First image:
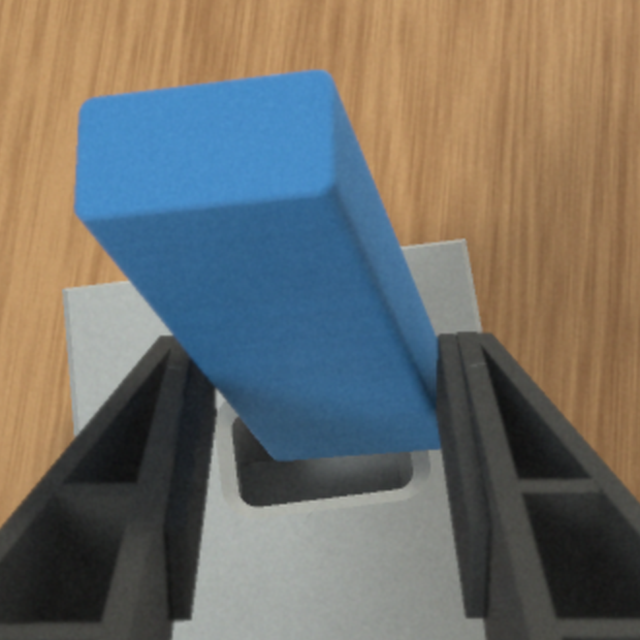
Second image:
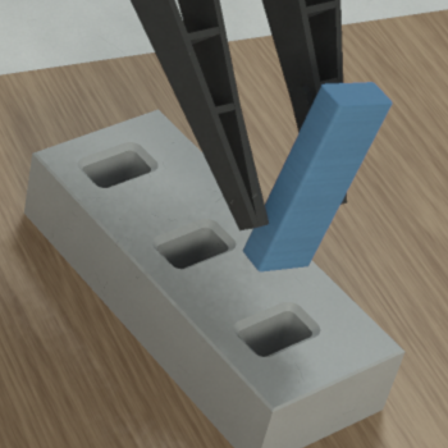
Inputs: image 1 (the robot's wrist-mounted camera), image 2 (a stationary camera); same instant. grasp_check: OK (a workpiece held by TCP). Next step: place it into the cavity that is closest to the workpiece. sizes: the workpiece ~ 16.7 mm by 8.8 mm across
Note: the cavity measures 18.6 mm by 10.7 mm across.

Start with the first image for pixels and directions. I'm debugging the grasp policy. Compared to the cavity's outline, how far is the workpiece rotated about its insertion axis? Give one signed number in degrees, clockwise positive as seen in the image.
7°
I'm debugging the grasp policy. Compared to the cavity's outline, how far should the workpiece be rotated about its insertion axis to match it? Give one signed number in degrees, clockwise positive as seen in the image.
-7°
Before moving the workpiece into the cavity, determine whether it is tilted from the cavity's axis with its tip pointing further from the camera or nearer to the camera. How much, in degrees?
0°
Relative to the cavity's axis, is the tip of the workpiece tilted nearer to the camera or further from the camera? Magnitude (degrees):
0°
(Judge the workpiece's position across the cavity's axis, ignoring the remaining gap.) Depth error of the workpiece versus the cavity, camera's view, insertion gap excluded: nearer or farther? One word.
nearer
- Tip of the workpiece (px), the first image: (359, 410)
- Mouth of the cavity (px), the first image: (321, 445)
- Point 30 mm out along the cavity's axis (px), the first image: (319, 338)
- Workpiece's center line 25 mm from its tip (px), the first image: (297, 305)
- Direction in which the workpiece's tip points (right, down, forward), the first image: [0.22, 0.33, 0.92]
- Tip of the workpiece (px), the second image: (275, 258)
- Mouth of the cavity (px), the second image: (277, 329)
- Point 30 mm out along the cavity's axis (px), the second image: (302, 246)
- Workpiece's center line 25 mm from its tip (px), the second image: (313, 181)
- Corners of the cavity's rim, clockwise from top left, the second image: (236, 327), (291, 304), (317, 330), (262, 354)
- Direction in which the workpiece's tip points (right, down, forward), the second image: [-0.27, 0.73, 0.63]
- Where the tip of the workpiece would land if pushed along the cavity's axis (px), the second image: (257, 321)
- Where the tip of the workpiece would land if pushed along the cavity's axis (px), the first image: (355, 483)
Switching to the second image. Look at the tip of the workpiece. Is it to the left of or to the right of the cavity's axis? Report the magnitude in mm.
5.5 mm left
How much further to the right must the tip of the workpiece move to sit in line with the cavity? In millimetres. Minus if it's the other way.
5.5
